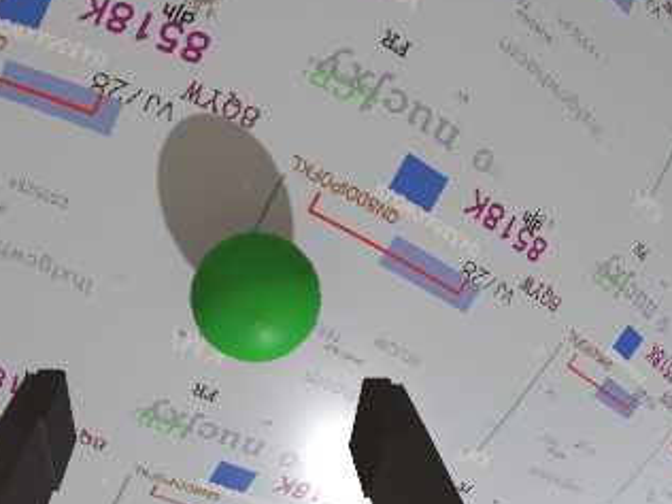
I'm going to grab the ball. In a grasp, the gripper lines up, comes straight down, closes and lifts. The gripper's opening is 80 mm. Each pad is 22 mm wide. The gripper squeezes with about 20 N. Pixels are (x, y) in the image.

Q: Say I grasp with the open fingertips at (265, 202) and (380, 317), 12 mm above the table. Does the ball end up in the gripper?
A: No.
